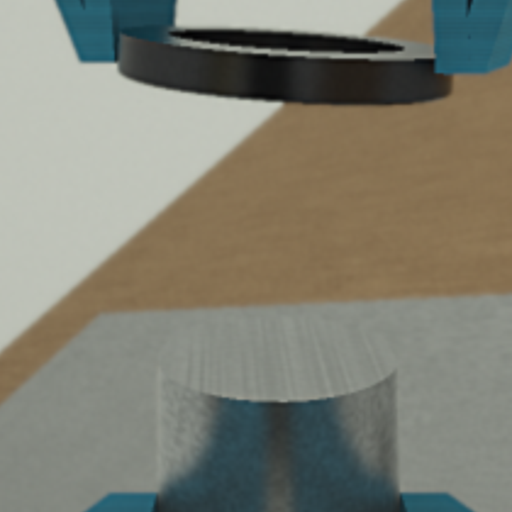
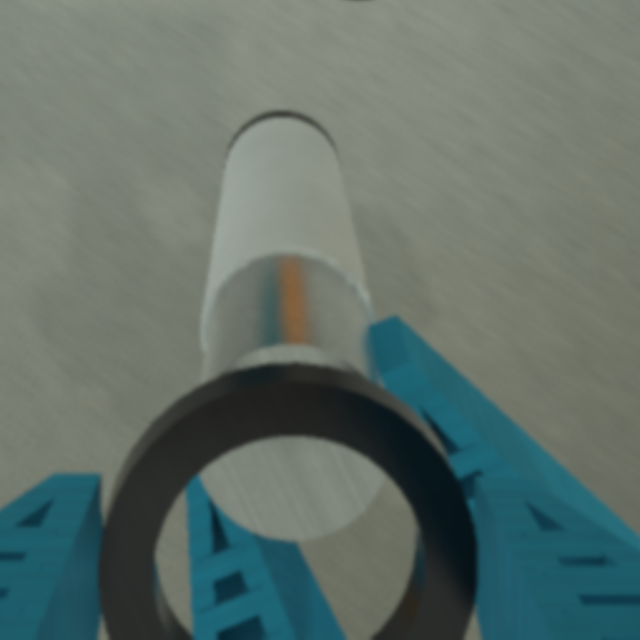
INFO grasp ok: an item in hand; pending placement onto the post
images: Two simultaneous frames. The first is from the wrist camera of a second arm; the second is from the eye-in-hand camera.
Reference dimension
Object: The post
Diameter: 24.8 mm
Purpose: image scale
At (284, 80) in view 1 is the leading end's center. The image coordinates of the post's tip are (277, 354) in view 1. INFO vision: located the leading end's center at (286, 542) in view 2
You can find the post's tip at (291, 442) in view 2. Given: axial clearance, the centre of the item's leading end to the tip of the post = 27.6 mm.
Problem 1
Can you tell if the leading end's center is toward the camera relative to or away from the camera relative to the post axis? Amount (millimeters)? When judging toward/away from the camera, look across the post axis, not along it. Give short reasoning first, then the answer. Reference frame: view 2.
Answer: View 2: leading end at (286, 542), post at (291, 442)
View 1: leading end at (284, 80), post at (277, 354)
Let g be the gap along the axis, d the offset away from view 2's camera, and s the offset to the right in view 2
s ≈ -1.0 mm
In view 2 it looks 8.9 mm out along the axis: 0.47 g + 0.88 d + 0.01 s = 8.9
In view 1 it looks 27.6 mm out along the axis: 0.95 g - 0.3 d - 0.12 s = 27.6
Solving: g = 27.5 mm, d = -4.6 mm
So: toward, 4.6 mm

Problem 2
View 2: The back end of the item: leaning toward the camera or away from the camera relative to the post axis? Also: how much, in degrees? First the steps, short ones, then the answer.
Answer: If it were straight, the item would be seen about 32° from end-on
It's seen about 32° from end-on
Its back end leans 32 - 32 = 0°
So: 0 deg
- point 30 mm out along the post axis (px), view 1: (276, 61)
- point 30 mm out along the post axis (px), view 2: (297, 605)
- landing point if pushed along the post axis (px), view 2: (283, 405)
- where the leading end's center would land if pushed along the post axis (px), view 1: (285, 338)

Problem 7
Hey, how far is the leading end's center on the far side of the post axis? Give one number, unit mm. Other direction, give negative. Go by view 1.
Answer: 4.7
